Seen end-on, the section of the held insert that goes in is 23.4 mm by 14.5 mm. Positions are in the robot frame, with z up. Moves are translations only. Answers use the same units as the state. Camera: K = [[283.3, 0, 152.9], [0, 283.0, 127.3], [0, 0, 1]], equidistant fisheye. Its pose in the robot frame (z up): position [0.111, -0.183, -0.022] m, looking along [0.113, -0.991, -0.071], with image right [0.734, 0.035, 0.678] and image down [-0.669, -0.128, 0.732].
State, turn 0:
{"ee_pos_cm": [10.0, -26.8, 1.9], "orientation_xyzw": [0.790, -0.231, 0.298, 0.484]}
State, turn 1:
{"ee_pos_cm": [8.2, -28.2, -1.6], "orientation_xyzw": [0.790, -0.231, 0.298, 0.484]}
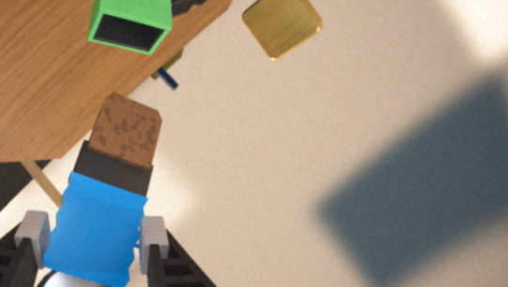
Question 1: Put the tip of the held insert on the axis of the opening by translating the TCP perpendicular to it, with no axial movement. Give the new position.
[8.2, -27.0, -2.0]
